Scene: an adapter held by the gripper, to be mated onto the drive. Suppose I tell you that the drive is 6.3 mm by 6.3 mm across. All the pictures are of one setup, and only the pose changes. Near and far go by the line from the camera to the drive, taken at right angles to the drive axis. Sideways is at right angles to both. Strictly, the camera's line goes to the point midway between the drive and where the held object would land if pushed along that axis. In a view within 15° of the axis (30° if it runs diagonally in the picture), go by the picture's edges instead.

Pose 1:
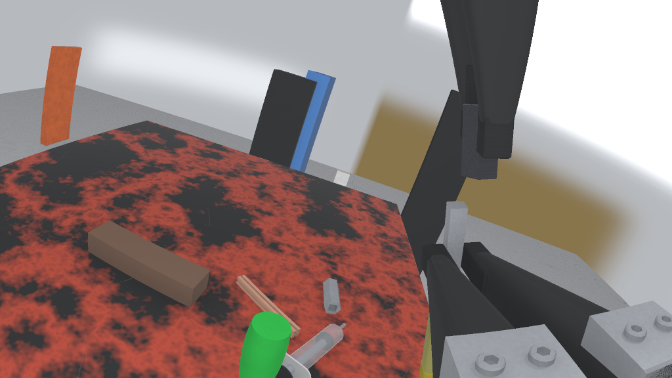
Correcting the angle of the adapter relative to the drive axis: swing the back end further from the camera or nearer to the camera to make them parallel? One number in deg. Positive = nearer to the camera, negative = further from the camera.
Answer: 5
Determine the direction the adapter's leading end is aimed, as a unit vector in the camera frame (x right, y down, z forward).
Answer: [0.04, 0.96, 0.27]

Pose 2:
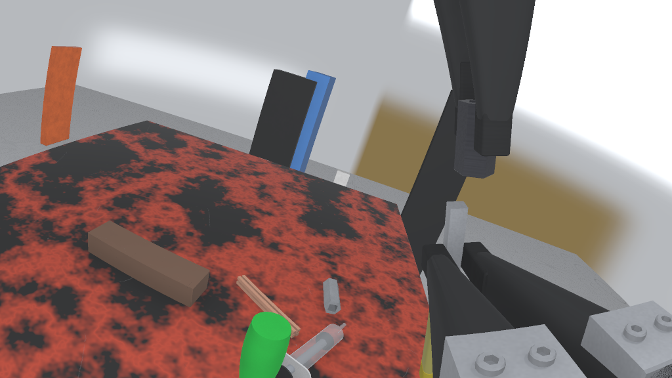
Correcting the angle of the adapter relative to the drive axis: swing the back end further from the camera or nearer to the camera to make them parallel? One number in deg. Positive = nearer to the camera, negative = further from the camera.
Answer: 0
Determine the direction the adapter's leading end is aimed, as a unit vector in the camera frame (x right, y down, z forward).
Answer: [0.03, 0.93, 0.37]

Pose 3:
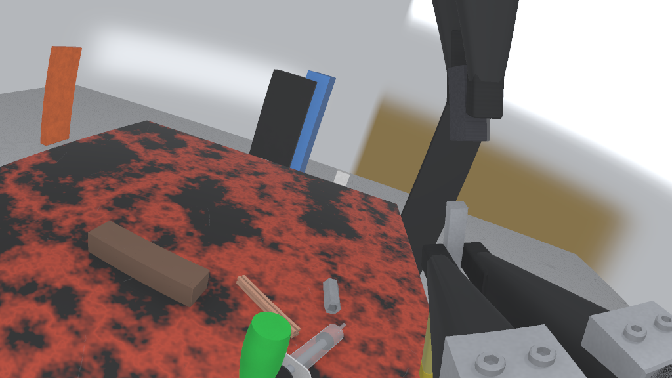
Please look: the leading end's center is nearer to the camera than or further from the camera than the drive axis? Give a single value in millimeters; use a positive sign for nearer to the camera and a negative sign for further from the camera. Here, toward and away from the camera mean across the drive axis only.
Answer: 0
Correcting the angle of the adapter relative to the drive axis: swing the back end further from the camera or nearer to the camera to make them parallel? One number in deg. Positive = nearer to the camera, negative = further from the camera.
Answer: 12
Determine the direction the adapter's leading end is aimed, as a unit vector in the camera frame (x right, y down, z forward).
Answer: [0.03, 0.99, 0.16]

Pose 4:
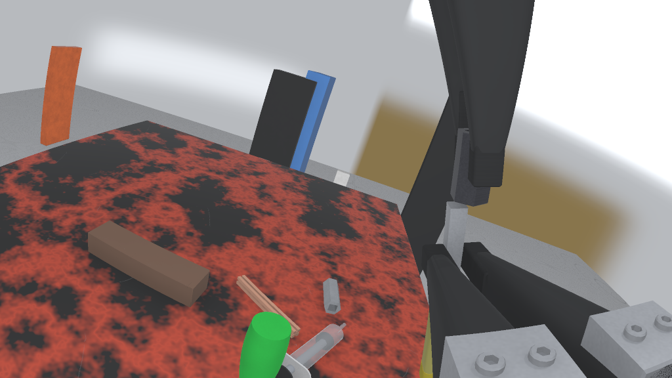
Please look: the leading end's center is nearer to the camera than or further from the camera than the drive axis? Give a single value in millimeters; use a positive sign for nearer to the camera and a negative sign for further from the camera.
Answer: -2
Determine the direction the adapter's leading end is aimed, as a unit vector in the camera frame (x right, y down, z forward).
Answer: [-0.02, 0.93, 0.37]

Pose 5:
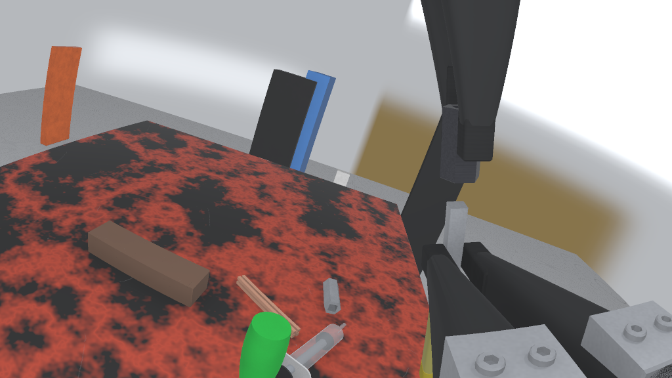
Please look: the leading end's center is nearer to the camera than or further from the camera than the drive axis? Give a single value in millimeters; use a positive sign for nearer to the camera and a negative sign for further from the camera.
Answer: 0
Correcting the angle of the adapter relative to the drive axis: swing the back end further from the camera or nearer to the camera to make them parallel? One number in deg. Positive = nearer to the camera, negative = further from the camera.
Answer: 0
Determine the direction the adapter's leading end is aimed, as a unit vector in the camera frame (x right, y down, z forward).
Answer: [0.04, 0.93, 0.36]

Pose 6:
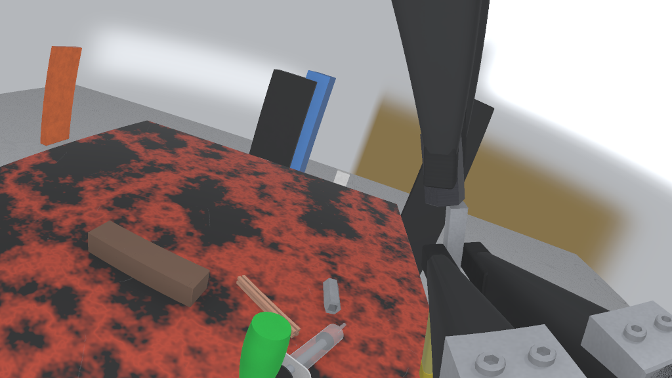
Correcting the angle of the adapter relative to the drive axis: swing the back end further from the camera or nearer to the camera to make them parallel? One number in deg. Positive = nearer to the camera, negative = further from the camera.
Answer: 7
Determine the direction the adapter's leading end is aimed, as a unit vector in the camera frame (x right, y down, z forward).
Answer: [0.12, 0.97, 0.21]

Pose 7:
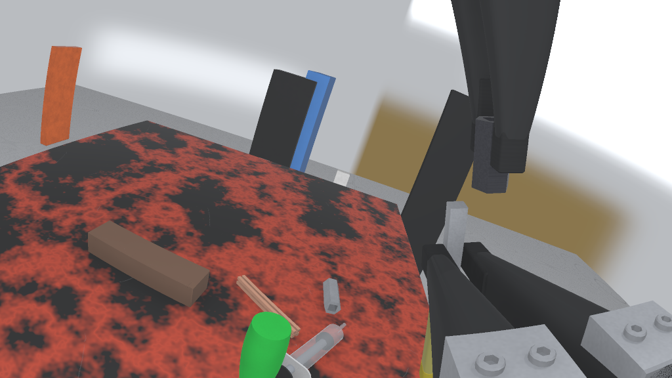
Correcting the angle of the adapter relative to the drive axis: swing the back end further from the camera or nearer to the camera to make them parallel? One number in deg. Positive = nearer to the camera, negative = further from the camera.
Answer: 0
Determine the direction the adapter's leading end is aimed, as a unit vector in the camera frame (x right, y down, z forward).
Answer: [0.05, 0.93, 0.36]

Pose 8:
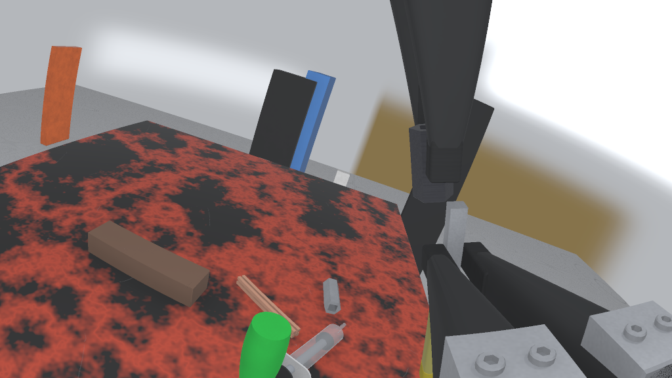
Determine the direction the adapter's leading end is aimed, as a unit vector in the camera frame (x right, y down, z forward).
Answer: [0.12, 0.93, 0.35]
